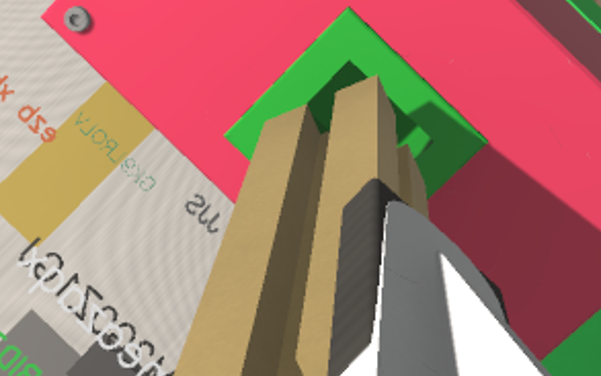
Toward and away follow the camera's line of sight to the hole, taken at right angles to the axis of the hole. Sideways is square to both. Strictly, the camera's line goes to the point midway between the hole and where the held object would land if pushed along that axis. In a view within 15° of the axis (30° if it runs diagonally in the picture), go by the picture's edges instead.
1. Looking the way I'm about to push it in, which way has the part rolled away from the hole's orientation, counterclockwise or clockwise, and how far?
Clockwise, 24°.

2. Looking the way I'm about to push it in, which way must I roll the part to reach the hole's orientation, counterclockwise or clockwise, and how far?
Counterclockwise, 24°.

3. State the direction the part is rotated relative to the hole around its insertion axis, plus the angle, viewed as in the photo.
clockwise, 24°

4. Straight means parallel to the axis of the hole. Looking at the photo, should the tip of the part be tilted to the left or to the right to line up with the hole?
To the right.

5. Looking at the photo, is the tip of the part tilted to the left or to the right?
To the left.

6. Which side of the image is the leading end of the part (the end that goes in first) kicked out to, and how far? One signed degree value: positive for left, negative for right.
7°

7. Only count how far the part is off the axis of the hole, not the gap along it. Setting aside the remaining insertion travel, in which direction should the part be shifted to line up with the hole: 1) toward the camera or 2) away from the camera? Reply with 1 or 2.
2

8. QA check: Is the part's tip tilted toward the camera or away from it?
The tip is tilted 8° away from the camera.

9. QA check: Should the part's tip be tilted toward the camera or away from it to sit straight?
The tip should be tilted 8° toward the camera.
